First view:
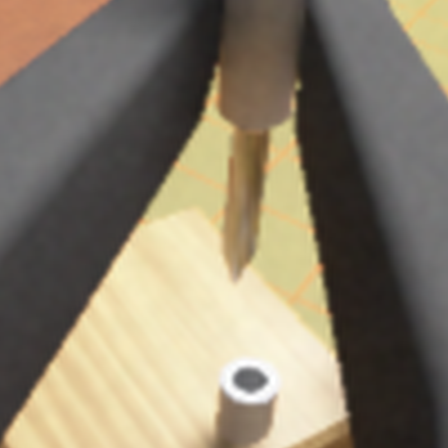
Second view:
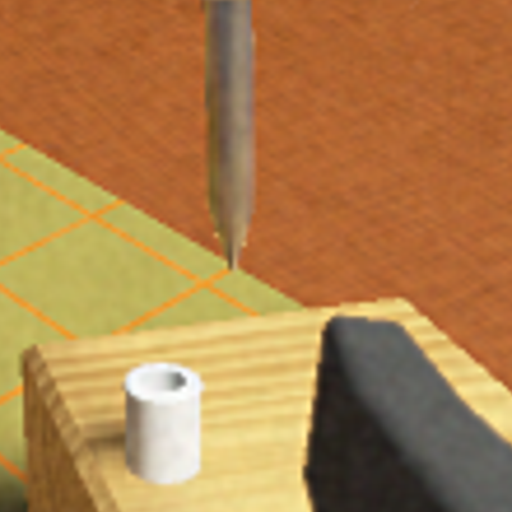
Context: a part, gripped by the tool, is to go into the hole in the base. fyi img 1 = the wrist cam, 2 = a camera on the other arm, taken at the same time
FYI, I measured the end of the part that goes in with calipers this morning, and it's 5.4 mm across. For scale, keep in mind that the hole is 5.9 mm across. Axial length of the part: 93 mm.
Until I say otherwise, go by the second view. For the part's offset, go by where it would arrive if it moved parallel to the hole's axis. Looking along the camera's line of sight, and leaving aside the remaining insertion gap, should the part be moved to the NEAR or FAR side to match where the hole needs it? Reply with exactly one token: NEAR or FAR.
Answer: NEAR
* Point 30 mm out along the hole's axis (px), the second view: [163, 153]
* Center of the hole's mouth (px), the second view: [162, 380]
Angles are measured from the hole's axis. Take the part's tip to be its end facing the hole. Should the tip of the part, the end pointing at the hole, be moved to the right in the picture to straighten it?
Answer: No
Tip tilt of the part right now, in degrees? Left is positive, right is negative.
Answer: -2°
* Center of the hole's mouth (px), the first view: [249, 379]
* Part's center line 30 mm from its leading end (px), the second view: [228, 28]
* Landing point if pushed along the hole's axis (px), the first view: [228, 343]
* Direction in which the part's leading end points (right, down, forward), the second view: [0.08, 0.94, 0.34]
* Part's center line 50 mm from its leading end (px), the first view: [263, 20]
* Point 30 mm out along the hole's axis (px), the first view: [267, 248]
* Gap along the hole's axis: 14.6 mm
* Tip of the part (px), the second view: [232, 270]
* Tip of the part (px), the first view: [234, 283]
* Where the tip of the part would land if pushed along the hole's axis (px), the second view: [230, 376]
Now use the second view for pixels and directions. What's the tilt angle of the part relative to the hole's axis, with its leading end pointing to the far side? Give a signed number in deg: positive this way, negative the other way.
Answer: 0
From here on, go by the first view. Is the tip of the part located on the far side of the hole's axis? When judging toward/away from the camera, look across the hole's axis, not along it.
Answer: Yes
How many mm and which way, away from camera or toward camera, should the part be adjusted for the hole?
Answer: 7.3 mm toward the camera.
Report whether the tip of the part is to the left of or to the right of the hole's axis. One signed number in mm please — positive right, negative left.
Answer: -4.2
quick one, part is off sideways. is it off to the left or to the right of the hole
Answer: to the left
